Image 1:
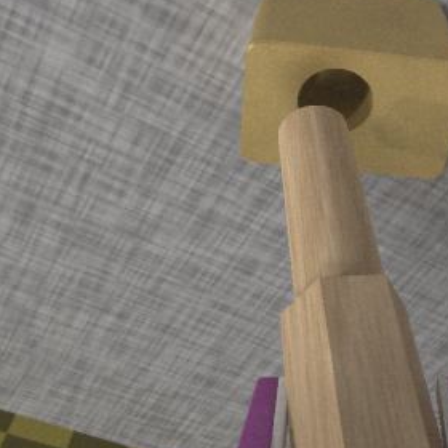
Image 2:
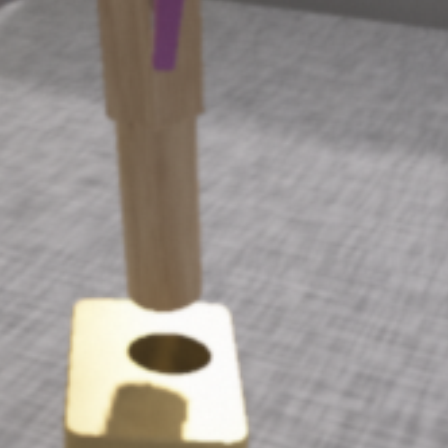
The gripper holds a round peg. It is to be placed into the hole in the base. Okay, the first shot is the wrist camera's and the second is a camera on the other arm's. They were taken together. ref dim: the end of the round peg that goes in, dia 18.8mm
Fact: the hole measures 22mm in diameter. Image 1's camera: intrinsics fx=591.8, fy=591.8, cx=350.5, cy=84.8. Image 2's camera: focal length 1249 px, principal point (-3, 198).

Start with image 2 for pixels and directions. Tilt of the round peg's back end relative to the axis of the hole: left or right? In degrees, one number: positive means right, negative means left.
-5
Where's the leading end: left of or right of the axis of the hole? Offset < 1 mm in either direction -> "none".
left
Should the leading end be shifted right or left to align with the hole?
right
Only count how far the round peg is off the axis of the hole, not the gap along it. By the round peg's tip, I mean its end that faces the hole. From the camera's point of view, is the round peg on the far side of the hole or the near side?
The far side
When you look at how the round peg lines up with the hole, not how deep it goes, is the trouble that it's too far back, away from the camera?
Yes
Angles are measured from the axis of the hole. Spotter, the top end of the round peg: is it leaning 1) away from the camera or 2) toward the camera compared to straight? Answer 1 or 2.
2
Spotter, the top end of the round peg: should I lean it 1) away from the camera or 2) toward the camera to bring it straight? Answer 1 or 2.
1
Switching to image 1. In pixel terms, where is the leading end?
(313, 133)
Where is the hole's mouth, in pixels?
(335, 102)
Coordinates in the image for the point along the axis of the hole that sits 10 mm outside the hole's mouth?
(335, 120)
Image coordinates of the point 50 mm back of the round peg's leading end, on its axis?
(341, 293)
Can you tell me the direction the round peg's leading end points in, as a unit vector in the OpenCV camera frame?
[-0.16, -0.58, 0.80]
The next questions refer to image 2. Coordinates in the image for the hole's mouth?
(169, 353)
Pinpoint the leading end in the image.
(164, 290)
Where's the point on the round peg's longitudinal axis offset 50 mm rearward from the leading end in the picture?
(155, 117)
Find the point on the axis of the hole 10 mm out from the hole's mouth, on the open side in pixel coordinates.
(171, 318)
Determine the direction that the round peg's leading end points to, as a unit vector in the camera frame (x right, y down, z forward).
[0.11, 0.84, 0.53]
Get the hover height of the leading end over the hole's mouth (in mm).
14.5 mm
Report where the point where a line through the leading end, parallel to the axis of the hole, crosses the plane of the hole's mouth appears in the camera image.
(161, 340)
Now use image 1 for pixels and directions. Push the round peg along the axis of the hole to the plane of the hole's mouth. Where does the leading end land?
(314, 105)
